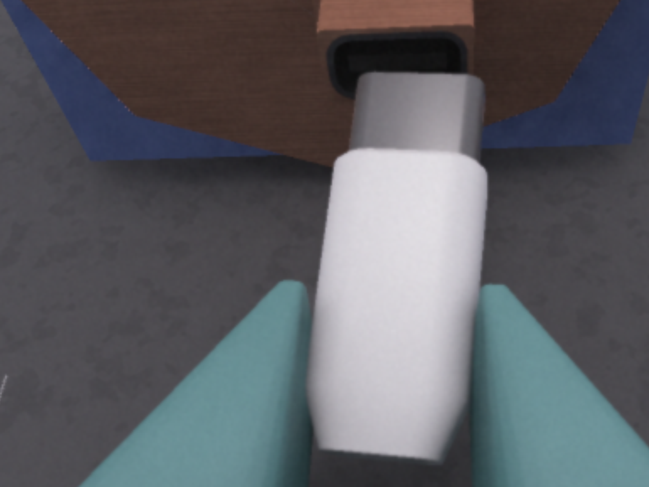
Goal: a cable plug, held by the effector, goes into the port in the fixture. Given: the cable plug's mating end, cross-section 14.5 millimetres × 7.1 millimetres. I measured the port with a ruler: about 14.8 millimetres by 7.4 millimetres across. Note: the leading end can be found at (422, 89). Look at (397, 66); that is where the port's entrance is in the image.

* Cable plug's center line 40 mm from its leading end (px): (383, 437)
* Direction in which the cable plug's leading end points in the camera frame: [0.10, -0.96, 0.24]
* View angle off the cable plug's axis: 58°
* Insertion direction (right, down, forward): [0.01, -0.83, 0.55]
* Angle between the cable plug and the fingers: 20°
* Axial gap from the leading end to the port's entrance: 4 mm
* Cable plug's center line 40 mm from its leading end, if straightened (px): (422, 397)

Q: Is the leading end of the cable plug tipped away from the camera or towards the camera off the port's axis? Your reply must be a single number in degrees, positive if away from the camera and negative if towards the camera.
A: -19

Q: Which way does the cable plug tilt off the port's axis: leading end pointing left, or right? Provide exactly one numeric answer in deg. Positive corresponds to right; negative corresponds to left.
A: +5

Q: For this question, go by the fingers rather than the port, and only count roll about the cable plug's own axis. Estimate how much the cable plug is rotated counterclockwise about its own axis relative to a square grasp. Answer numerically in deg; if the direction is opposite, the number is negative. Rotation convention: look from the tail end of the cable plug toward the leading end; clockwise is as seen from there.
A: +7

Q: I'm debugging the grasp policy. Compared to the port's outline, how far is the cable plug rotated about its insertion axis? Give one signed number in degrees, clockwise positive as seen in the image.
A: -3°

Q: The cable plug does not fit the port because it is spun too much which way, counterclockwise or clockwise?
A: counterclockwise
